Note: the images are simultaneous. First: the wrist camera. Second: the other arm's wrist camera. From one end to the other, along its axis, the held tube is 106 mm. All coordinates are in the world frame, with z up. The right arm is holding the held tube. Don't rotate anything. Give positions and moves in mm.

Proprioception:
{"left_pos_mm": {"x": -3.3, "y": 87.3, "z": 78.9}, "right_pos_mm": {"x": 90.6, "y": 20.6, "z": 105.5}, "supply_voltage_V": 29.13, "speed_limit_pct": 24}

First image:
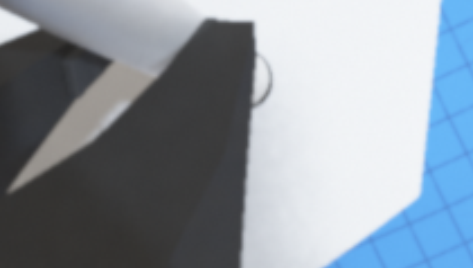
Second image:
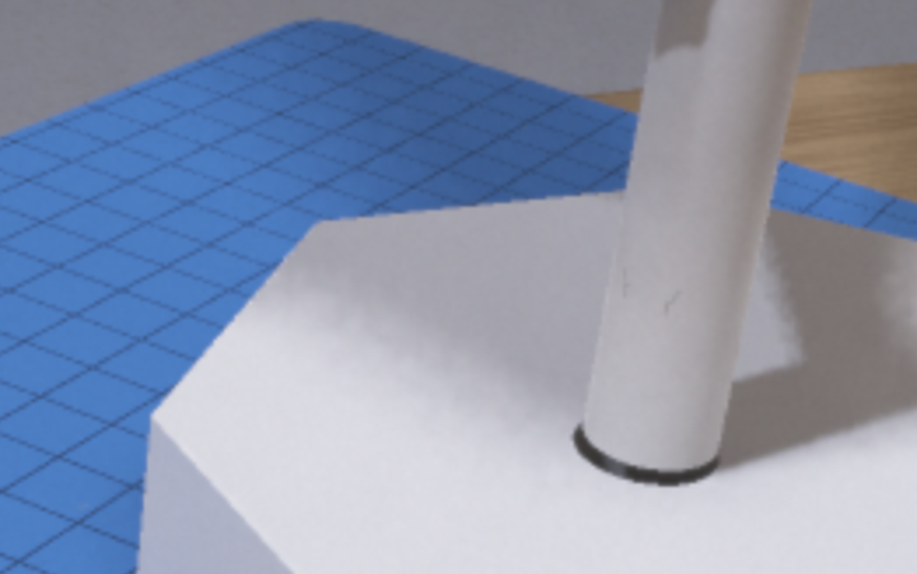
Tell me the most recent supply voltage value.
29.13 V
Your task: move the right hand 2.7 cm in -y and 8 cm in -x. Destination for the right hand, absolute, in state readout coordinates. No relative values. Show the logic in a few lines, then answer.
Now at {"x": 90.6, "y": 20.6, "z": 105.5}
Move by {"x": -80.0, "y": -27.0, "z": 0.0}
x: 90.6 - 80.0 = 10.6
y: 20.6 - 27.0 = -6.4
z: 105.5 + 0.0 = 105.5
So: {"x": 10.6, "y": -6.4, "z": 105.5}
